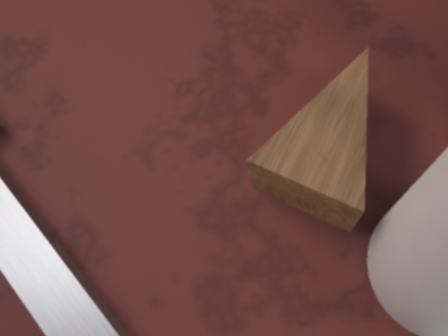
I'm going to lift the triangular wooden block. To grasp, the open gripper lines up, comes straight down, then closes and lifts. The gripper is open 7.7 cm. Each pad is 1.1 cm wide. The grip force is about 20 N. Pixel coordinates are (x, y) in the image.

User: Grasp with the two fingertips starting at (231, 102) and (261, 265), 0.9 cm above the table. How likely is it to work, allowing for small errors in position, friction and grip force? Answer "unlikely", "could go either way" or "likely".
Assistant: could go either way
